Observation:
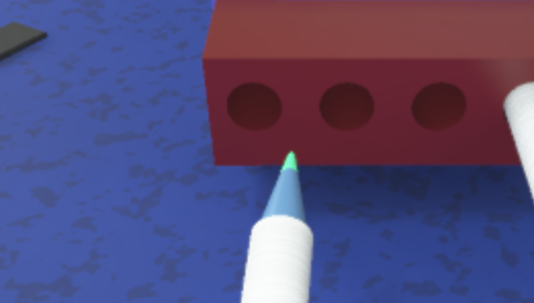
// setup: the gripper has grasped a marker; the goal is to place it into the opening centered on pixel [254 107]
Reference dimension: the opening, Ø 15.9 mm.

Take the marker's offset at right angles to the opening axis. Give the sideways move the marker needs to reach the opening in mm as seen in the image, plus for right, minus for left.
-11.0 mm

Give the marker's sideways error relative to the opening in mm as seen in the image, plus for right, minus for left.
+11.0 mm

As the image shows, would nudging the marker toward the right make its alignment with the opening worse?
Yes

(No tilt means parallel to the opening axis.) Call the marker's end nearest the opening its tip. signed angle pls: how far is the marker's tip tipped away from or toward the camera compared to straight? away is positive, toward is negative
-8°

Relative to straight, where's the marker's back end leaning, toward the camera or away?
It's leaning away from the camera.

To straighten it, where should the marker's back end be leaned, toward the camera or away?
It should be leaned toward the camera.

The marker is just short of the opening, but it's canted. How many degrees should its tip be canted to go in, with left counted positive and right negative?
+2°

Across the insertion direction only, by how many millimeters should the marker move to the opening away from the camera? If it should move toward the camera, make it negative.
+5.9 mm
